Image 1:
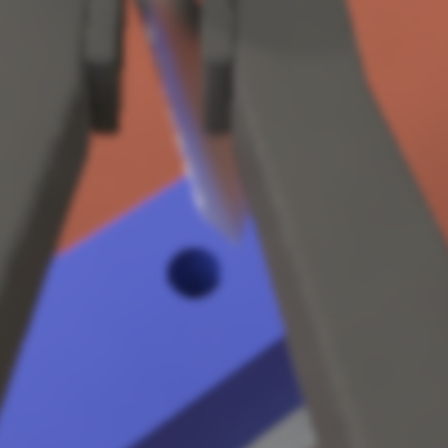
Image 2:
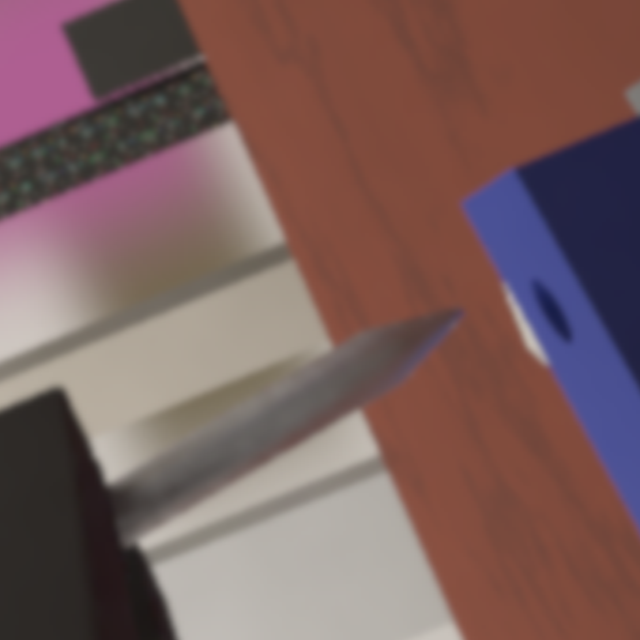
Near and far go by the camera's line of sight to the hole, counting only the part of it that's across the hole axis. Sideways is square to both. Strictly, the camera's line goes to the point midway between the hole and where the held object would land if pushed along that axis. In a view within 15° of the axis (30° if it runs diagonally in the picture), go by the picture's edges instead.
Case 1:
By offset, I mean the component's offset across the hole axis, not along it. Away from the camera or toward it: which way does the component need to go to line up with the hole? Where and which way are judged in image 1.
away
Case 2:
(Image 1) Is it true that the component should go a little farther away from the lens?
Yes
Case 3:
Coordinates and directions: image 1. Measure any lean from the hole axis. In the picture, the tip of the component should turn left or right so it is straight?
left
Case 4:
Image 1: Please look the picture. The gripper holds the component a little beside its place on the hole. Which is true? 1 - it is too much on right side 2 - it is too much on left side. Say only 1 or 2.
1
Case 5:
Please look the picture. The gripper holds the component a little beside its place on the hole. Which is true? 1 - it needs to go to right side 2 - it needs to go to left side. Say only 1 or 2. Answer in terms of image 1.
2
